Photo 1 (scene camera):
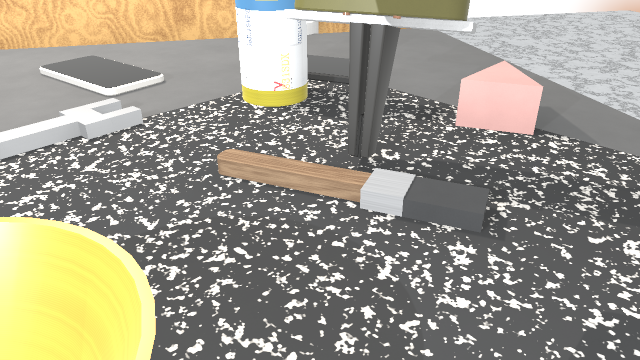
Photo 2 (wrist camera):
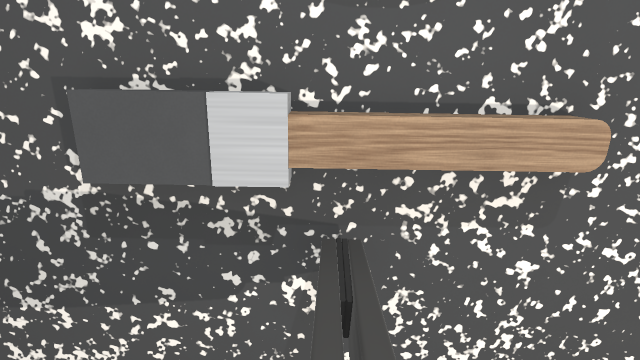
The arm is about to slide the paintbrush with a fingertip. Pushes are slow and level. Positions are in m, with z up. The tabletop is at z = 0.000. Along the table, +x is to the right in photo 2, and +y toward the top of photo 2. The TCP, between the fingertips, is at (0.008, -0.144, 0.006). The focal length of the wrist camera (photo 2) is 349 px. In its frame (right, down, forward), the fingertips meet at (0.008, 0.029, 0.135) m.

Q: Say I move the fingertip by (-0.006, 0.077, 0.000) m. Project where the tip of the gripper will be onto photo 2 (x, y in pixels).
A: (325, 41)

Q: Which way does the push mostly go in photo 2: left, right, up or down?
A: up

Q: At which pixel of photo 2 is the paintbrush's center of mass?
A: (309, 139)

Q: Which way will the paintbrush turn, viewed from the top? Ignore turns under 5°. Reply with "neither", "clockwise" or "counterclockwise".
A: counterclockwise
